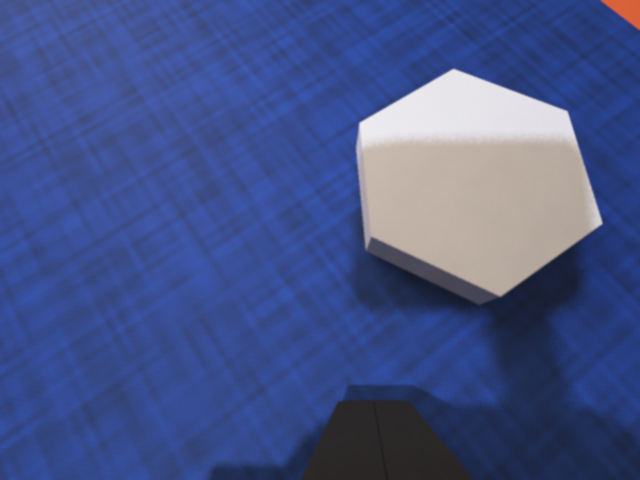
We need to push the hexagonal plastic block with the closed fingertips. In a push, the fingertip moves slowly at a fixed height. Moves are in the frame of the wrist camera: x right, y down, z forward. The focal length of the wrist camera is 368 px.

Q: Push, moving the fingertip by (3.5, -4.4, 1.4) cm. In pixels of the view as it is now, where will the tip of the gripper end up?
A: (502, 209)

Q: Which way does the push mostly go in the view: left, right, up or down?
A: up

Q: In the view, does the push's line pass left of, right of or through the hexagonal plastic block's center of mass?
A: Right of it

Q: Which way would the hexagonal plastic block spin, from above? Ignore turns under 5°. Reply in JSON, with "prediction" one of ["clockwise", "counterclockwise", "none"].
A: {"prediction": "counterclockwise"}
